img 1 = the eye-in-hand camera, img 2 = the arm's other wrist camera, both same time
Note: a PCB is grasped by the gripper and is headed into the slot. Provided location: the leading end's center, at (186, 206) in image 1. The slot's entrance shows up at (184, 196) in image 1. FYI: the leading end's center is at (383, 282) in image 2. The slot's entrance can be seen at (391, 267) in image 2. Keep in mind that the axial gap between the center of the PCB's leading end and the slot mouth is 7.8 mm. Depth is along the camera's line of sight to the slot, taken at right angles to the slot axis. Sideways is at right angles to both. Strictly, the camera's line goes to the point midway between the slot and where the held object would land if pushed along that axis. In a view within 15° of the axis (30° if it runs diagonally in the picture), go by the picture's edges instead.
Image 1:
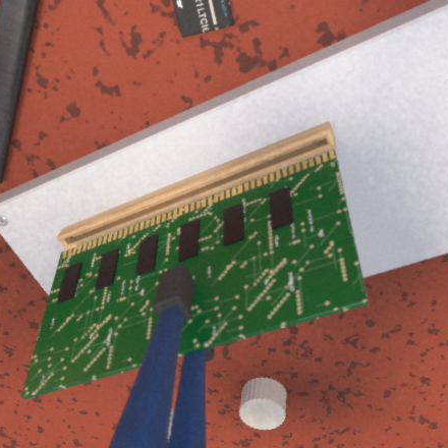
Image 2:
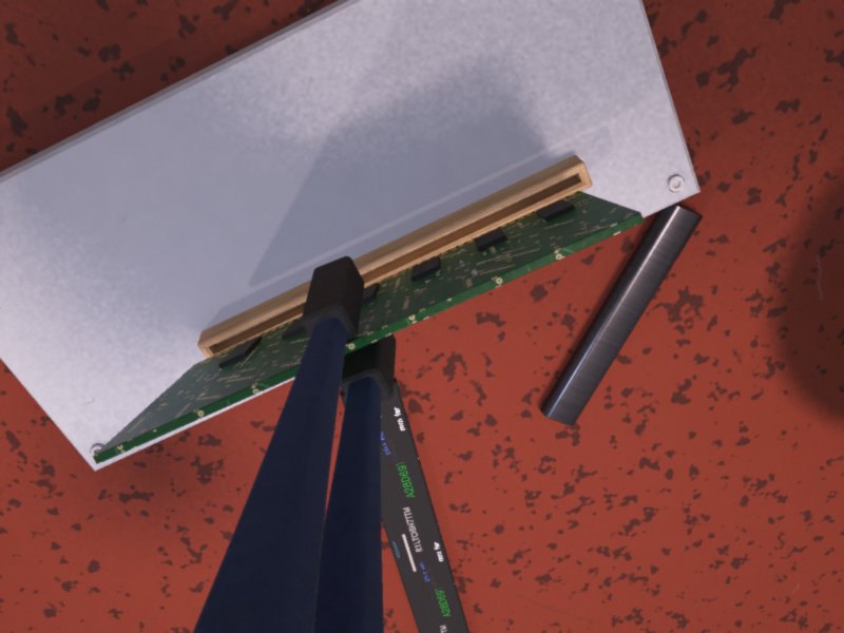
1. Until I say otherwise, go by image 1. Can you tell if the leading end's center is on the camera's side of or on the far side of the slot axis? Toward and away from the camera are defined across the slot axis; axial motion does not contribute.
Camera's side
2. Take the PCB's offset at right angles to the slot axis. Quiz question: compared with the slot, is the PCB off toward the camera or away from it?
Toward it
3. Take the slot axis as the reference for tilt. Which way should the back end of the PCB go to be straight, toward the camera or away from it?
Toward the camera, by 10°.
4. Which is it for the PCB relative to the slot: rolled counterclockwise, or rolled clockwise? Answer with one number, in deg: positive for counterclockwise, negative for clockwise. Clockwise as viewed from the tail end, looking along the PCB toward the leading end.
-1
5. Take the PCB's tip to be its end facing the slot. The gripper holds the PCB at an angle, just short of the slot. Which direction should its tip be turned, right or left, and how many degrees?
Right, 12 degrees
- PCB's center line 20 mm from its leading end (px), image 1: (183, 252)
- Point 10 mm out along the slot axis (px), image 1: (177, 211)
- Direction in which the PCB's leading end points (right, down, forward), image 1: [-0.01, -0.77, 0.64]
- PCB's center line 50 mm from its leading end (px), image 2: (361, 335)
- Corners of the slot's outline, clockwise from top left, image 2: (214, 345), (572, 176), (576, 185), (219, 353)
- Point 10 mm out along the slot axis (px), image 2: (394, 284)
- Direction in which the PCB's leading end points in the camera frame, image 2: [0.01, -0.21, 0.98]
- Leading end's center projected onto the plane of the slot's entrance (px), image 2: (381, 269)
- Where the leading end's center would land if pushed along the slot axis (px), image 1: (191, 195)
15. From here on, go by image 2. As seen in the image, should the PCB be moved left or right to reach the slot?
Right
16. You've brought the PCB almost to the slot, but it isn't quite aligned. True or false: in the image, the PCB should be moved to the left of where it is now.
False
